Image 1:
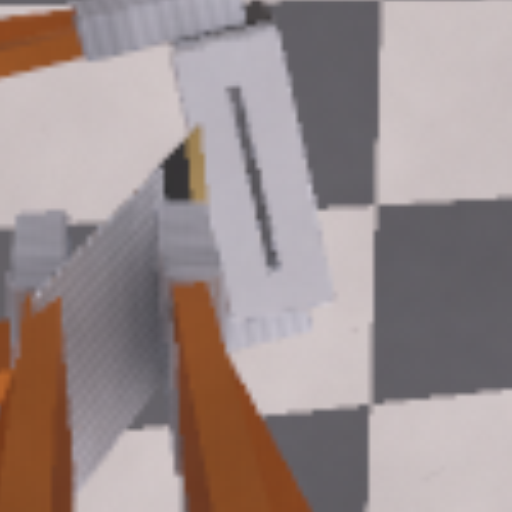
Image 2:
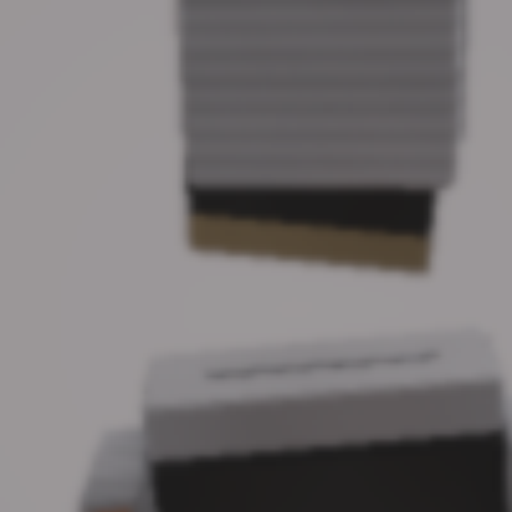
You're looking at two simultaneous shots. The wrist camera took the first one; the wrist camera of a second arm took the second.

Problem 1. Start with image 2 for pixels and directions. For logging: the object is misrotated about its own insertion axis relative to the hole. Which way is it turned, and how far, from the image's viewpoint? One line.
clockwise 10 degrees

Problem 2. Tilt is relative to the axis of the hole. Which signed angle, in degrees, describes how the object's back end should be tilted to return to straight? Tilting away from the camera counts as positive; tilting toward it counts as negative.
+23°

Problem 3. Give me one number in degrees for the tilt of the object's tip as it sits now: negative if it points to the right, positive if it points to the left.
+5°

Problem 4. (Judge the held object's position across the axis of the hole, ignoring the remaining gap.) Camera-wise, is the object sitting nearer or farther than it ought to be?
nearer
